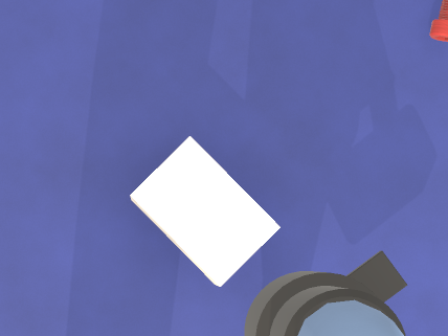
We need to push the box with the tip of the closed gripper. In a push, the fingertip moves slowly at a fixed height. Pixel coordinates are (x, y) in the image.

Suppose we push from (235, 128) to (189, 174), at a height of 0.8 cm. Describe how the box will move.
It slides, and turns counterclockwise by about 30° (seen from above).
